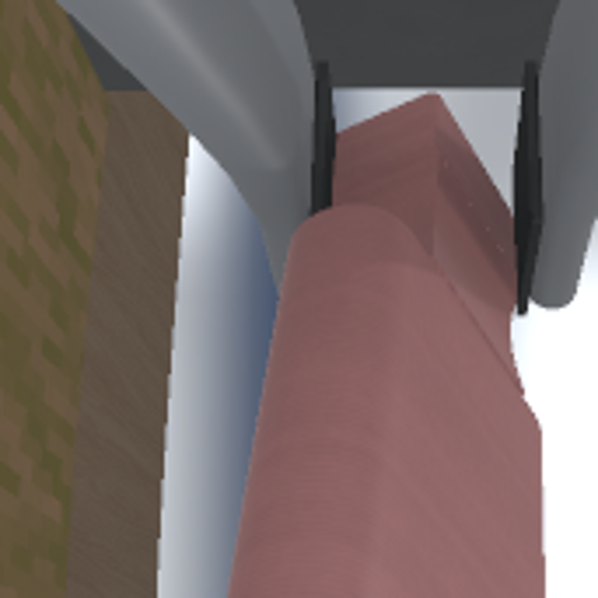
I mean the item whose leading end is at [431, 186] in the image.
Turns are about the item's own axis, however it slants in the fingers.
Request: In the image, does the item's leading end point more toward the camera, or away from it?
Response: away
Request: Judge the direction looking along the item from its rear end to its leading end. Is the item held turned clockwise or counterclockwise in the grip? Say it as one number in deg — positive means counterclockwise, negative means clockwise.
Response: 28
